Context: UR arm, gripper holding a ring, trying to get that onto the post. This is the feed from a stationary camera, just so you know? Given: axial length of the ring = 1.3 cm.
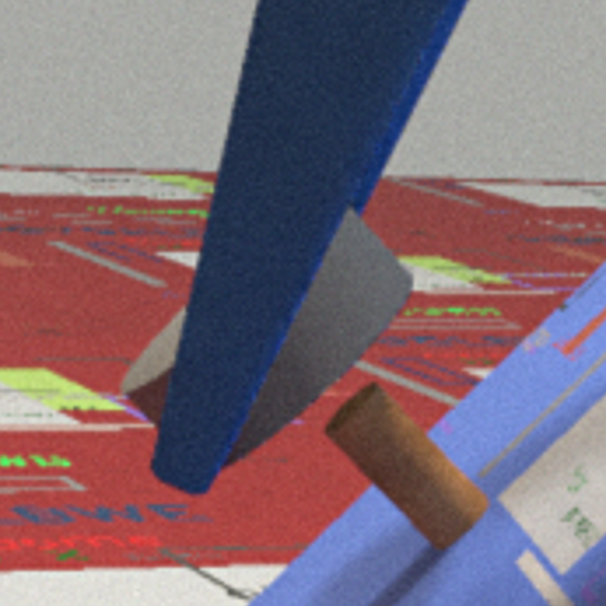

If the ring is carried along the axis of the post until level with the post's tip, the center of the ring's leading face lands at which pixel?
(345, 416)

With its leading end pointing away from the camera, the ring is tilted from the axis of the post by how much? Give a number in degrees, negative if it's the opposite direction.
-1.8

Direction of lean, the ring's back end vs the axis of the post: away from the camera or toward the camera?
Away

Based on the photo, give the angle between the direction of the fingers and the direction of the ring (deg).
63.0°

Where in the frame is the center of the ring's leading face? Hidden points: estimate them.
(306, 375)

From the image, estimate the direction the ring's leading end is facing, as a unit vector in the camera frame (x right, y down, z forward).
[0.67, 0.73, 0.14]

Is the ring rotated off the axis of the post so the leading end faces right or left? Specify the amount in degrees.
Left, 1.3°
